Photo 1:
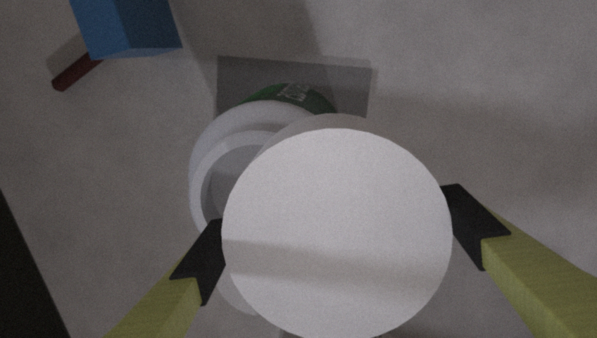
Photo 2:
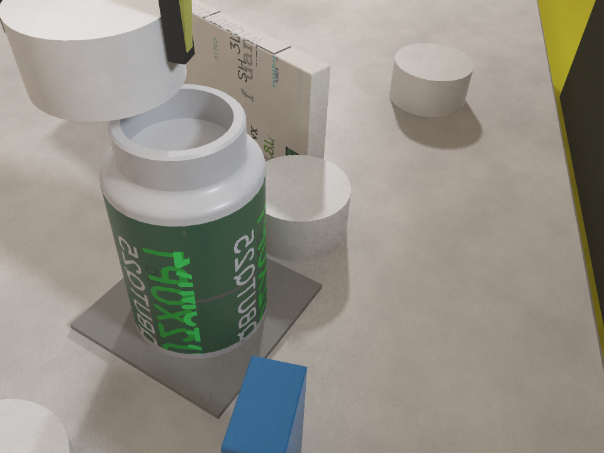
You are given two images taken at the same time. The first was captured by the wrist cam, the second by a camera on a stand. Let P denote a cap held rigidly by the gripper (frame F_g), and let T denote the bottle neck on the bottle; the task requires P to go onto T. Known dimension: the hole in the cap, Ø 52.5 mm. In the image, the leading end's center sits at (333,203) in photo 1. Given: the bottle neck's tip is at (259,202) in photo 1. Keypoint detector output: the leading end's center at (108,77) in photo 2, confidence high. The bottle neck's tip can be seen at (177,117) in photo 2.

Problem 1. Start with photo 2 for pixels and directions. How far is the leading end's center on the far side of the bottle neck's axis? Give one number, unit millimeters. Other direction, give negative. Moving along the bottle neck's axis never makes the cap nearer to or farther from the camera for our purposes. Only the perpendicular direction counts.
13.8
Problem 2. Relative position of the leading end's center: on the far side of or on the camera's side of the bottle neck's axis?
far side
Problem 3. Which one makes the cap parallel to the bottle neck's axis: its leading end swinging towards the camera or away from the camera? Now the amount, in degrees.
1° towards
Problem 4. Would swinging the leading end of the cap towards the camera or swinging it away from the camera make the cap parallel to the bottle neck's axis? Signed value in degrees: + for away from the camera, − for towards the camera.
-1
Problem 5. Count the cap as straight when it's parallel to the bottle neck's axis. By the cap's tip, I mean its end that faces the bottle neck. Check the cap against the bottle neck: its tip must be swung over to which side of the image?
Left
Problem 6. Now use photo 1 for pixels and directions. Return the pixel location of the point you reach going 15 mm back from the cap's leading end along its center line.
(333,220)
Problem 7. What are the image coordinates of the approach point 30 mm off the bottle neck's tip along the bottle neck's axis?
(242,240)
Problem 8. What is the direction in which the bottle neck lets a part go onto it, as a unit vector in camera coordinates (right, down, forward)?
[0.07, -0.28, 0.96]
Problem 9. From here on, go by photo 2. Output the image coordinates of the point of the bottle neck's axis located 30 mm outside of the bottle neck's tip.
(168,42)
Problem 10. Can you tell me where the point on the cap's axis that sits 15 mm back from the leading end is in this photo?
(99,40)
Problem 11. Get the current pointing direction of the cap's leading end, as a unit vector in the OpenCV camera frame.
[-0.01, 0.71, 0.70]
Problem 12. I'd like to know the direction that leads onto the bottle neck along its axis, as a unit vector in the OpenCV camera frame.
[-0.03, 0.73, 0.69]
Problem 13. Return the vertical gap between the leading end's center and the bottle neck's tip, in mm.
11.7
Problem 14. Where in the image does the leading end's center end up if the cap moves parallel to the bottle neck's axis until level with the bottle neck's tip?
(114,105)
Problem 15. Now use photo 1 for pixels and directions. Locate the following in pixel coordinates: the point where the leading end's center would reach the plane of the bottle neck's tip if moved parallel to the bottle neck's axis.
(333,191)
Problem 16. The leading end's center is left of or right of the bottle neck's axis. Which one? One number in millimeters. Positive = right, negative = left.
24.1
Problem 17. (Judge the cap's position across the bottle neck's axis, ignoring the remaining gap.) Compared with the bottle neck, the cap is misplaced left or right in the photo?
Right
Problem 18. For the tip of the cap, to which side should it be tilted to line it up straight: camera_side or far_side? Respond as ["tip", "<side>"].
["tip", "camera_side"]
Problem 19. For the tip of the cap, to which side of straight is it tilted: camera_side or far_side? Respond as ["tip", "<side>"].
["tip", "far_side"]
